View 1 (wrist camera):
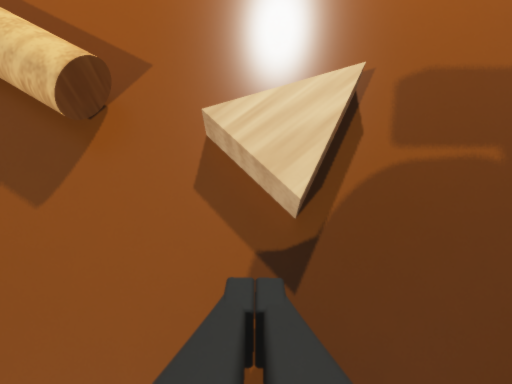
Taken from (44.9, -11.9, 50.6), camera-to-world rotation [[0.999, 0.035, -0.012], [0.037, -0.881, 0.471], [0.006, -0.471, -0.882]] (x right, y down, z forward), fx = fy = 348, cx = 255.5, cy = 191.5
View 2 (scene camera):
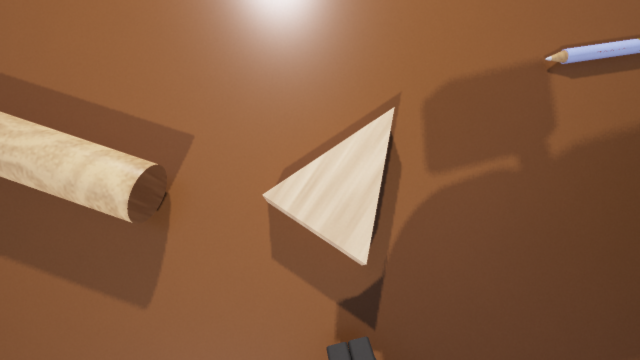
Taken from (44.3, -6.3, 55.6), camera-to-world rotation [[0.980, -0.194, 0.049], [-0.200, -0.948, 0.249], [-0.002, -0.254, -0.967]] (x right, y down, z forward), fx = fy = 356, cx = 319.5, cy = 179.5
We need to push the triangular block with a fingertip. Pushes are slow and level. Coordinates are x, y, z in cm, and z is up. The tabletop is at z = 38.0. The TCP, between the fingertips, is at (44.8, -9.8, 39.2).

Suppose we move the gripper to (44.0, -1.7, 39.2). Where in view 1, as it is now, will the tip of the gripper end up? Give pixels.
(243, 106)

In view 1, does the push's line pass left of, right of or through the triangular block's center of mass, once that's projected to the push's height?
Left of it

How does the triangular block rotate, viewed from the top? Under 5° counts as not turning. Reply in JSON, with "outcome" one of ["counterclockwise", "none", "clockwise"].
{"outcome": "clockwise"}

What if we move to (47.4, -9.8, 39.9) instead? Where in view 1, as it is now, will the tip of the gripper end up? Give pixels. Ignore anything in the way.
(341, 300)
